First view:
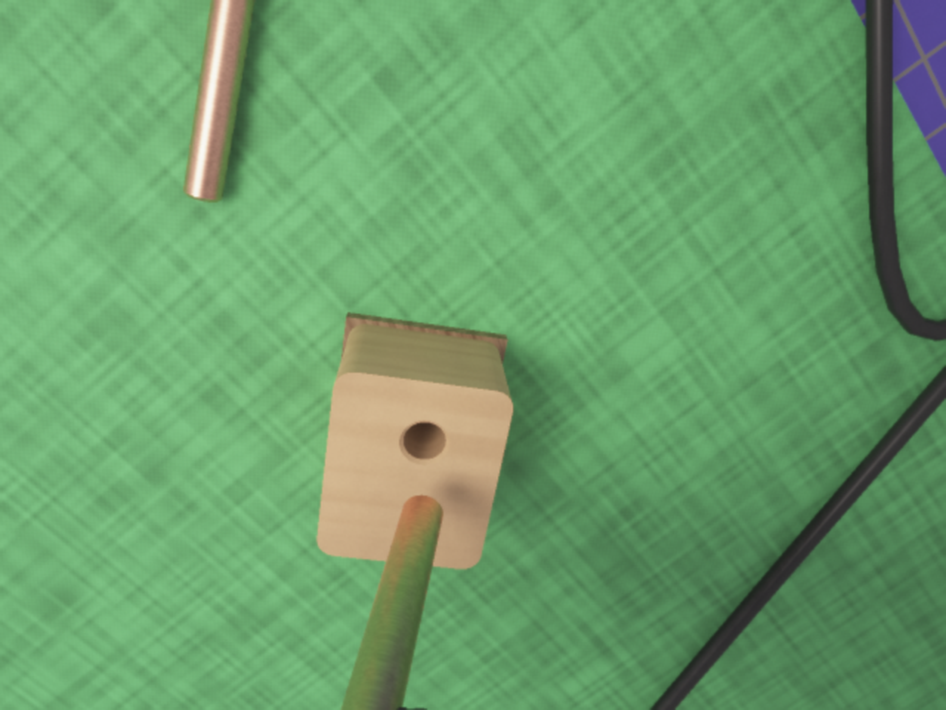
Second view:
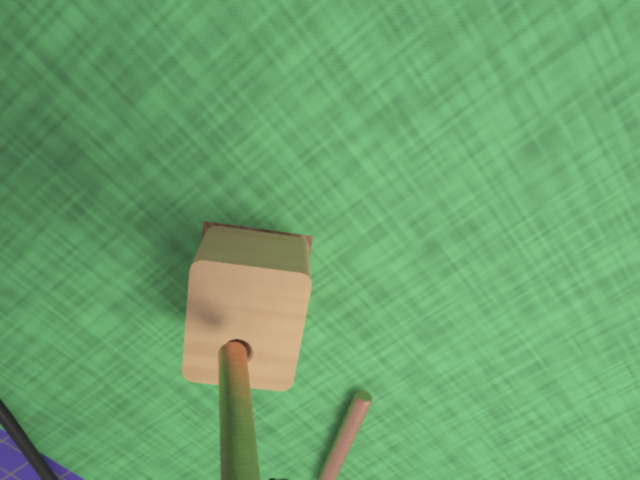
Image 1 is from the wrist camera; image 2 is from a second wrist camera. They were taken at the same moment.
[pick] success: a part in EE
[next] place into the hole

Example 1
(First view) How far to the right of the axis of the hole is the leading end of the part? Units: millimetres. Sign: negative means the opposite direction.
-0.1
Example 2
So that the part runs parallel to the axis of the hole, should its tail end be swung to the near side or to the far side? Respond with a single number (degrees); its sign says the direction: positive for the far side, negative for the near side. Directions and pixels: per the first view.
-1
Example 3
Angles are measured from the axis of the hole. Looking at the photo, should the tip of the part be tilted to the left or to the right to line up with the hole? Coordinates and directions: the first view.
To the left.
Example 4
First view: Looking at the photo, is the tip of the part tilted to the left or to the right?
To the right.
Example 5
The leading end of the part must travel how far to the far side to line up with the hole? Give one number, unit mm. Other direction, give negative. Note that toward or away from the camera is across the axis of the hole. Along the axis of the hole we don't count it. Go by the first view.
-8.6
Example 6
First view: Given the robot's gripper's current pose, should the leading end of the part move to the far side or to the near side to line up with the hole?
Near side
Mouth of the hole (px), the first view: [424, 442]
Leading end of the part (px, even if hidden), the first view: [423, 509]
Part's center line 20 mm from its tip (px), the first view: [405, 579]
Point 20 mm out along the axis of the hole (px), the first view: [424, 498]
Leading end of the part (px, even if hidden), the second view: [232, 351]
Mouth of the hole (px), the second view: [236, 352]
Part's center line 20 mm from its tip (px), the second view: [235, 398]
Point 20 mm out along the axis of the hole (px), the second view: [229, 395]
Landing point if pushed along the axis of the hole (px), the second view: [236, 329]
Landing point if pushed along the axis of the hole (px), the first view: [423, 478]
